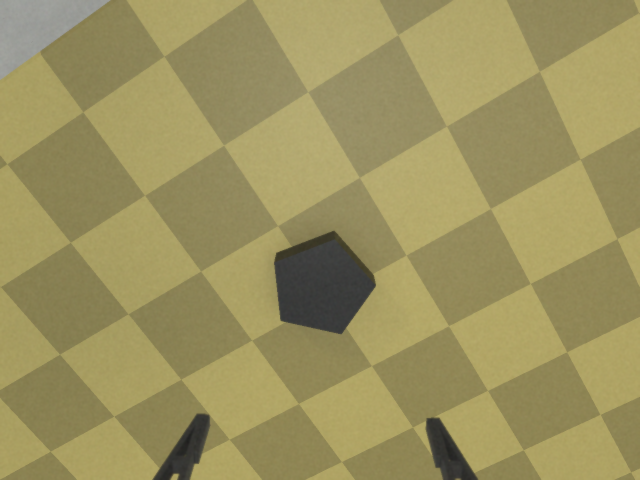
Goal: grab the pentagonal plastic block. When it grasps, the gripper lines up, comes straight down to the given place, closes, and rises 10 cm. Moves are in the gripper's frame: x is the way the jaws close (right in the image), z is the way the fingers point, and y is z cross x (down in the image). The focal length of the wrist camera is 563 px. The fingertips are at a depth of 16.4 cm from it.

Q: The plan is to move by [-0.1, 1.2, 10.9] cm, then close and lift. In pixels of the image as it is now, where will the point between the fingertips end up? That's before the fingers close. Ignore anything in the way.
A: [317, 297]

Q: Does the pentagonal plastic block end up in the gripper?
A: Yes.

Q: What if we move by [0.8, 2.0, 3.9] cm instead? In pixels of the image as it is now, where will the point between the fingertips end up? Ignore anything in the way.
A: [338, 400]
